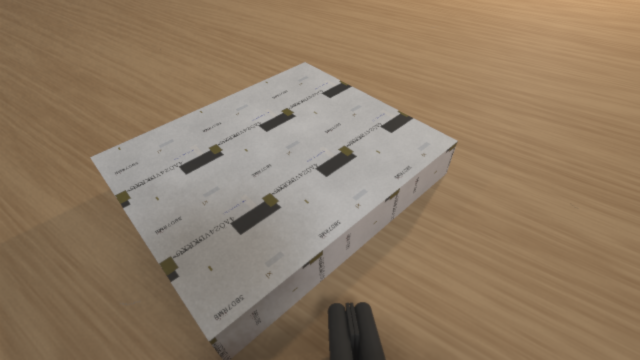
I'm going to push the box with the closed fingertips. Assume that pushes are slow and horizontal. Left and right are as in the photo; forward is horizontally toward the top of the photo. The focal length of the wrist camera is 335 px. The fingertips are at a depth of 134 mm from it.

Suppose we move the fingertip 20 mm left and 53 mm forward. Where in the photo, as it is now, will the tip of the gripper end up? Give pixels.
[304, 218]

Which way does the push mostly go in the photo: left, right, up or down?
up

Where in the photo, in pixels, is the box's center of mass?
[277, 165]

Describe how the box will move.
It slides along with almost no turn.

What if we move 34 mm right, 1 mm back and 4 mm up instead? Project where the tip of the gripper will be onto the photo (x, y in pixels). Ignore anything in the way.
[436, 321]
